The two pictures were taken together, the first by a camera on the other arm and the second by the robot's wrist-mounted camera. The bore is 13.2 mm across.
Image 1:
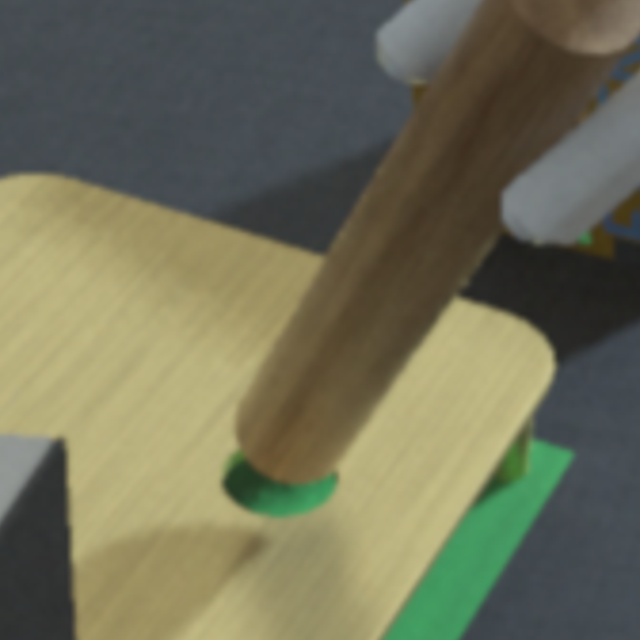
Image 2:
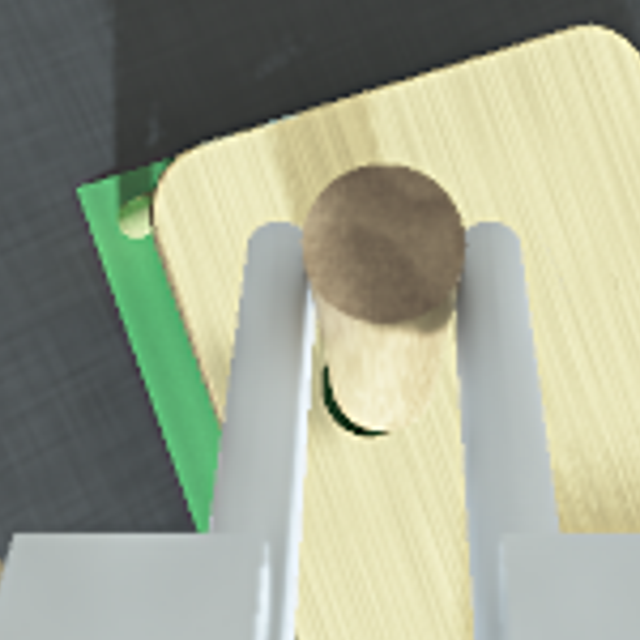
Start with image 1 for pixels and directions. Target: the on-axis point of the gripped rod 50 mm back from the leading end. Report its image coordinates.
(444, 192)
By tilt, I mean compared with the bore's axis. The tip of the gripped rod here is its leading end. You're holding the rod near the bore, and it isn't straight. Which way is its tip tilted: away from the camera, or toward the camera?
away
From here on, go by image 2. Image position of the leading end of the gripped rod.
(383, 378)
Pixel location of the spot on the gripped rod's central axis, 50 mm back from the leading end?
(383, 312)
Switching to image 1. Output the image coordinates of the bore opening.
(279, 477)
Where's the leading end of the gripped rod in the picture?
(291, 429)
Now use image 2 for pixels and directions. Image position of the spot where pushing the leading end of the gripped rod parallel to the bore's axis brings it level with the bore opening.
(354, 384)
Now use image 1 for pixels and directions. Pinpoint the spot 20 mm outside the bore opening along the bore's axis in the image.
(282, 335)
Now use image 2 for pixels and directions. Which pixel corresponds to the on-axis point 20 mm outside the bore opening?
(444, 371)
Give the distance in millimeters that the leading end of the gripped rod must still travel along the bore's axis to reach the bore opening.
8 mm
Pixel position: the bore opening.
(368, 385)
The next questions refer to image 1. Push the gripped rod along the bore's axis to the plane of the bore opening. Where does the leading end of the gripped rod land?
(290, 485)
